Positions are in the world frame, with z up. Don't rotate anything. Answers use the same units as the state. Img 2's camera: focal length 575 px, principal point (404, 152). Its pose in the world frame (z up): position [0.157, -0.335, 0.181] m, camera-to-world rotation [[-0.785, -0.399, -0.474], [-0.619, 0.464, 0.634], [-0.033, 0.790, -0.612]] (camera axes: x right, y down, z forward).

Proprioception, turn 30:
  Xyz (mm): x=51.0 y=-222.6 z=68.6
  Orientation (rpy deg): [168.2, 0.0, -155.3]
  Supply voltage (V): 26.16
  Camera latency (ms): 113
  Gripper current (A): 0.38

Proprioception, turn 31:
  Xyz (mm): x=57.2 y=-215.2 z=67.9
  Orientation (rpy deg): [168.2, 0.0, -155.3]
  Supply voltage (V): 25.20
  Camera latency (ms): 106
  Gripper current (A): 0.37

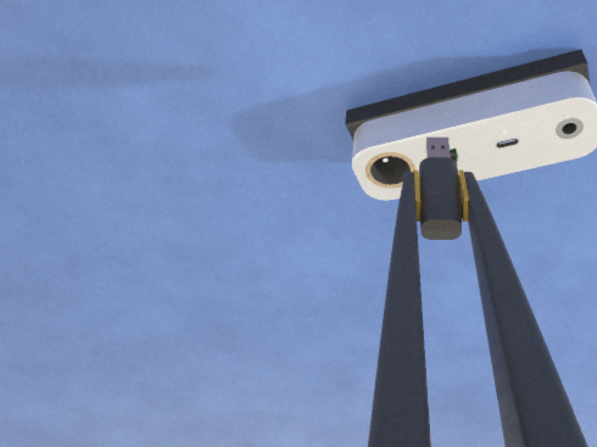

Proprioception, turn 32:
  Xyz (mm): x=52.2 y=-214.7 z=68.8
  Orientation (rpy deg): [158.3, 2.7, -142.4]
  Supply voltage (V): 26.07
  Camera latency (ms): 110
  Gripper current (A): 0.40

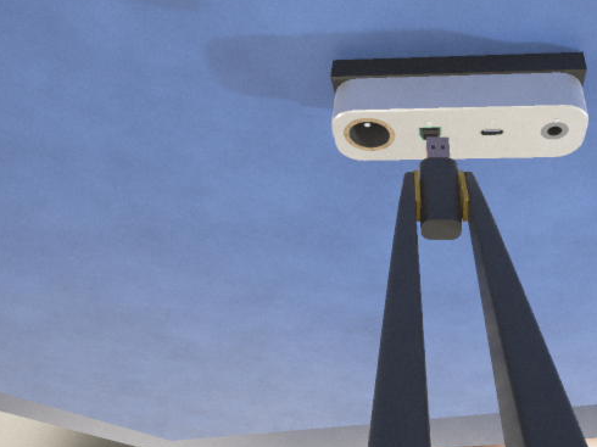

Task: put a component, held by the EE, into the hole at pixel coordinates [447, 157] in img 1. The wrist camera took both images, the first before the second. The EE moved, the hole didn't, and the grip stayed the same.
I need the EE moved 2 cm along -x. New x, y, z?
x=32.2 y=-214.7 z=68.8

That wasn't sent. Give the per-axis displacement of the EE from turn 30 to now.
x=1.2 y=7.9 z=0.2
